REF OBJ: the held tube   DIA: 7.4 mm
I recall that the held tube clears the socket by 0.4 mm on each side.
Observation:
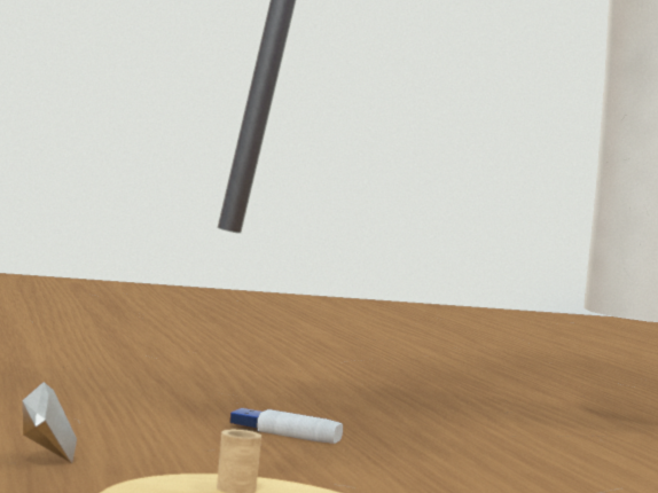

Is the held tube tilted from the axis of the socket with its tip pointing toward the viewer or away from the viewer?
away

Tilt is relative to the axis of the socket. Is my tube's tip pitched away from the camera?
Yes.

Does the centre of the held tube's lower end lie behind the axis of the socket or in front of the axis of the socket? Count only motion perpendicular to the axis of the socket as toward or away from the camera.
behind

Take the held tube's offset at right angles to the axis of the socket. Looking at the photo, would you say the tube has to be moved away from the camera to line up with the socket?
No

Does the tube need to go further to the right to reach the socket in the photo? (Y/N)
Y

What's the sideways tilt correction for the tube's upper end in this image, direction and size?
Left, 8°

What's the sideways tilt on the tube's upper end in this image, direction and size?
Right, 8°
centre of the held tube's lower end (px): x=229, y=230
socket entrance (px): x=241, y=434
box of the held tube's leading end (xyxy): [217, 227, 241, 233]
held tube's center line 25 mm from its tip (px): x=248, y=148
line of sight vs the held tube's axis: 84°
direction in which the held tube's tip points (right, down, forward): [-0.22, 0.97, 0.13]
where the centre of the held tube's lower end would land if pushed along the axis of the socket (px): x=211, y=424
